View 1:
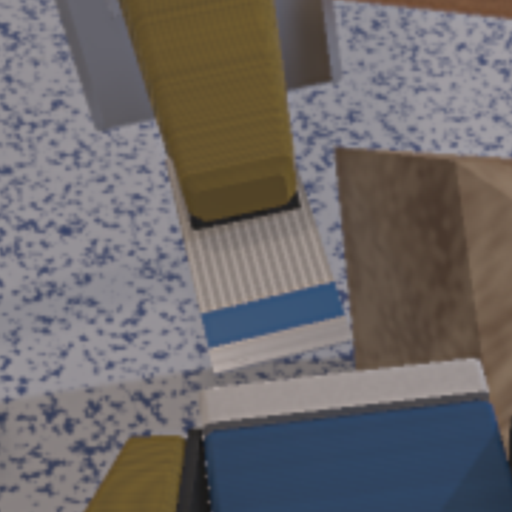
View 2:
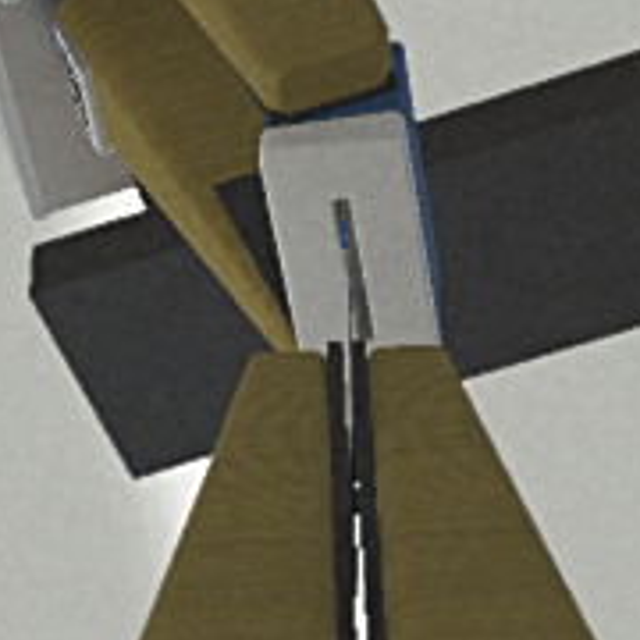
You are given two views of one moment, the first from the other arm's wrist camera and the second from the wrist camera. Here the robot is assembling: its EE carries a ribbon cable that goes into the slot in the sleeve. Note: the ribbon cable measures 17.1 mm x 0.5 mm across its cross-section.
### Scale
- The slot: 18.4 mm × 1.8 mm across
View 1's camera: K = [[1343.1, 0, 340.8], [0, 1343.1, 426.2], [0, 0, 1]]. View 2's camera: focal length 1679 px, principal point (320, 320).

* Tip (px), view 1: (284, 357)
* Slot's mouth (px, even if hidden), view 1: (339, 412)
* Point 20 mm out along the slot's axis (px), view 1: (314, 284)
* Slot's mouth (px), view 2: (354, 272)
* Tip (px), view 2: (347, 278)
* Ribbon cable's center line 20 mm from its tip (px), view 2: (350, 383)
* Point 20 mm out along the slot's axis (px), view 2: (349, 382)
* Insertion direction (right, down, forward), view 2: [0.04, -0.56, 0.83]
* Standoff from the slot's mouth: 9.2 mm
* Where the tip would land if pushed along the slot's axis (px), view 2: (349, 231)
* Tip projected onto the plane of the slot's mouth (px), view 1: (294, 419)

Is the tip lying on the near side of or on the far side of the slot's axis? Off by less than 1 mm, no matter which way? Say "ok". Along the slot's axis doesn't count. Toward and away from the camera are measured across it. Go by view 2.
Near side

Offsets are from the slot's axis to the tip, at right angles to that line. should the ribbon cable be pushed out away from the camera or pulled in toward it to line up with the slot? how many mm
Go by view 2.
pushed out away from the camera, 5.2 mm

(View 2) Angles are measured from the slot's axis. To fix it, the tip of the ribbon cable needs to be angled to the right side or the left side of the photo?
It needs to be angled to the right side.

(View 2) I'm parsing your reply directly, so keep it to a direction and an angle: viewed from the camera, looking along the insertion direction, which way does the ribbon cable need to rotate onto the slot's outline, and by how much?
counterclockwise 7°

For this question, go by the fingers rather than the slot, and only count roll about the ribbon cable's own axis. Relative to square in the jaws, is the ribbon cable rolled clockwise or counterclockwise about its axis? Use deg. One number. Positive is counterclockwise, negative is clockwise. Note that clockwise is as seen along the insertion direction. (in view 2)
0

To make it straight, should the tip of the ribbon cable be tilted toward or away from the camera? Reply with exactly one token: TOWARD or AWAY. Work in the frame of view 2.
TOWARD
